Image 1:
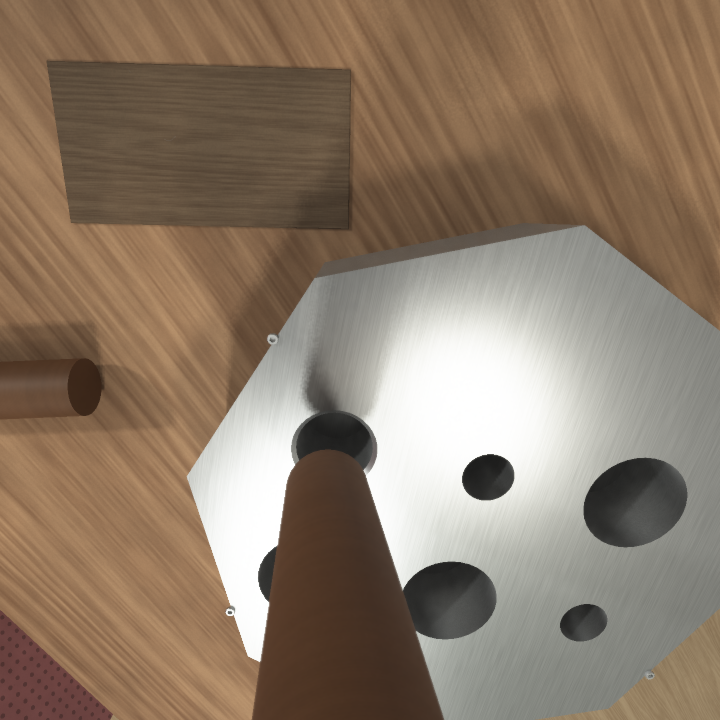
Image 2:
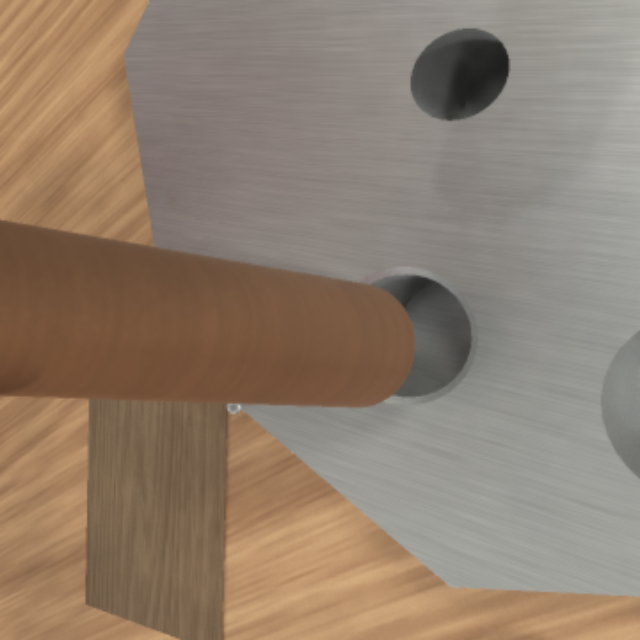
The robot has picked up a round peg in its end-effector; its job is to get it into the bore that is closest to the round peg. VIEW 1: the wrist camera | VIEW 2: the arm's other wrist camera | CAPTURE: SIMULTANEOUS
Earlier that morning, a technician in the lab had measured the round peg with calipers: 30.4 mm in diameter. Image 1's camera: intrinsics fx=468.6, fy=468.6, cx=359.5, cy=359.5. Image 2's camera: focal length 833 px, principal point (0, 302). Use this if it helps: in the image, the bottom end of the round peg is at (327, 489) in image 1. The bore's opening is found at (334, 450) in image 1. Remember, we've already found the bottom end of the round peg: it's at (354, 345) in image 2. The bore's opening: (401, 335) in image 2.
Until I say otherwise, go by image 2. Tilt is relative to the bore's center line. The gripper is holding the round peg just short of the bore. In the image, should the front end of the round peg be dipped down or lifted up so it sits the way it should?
up
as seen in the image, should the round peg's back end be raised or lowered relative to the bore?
it should be lowered.
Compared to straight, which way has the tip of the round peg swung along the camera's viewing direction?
Toward the camera
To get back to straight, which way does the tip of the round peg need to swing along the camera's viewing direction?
Away from the camera
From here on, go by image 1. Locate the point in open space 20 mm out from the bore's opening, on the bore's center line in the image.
(332, 474)
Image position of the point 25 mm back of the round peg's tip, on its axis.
(329, 519)
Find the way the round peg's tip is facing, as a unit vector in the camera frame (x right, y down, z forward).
[-0.10, -0.11, 0.99]
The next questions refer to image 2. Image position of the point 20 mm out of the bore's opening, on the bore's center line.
(371, 338)
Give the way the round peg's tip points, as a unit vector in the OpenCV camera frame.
[0.83, 0.09, 0.55]
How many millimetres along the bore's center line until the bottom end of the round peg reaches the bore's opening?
30 mm
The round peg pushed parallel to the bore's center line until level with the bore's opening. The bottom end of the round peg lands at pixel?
(401, 341)
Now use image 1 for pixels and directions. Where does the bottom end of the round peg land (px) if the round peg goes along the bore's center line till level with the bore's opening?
(330, 450)
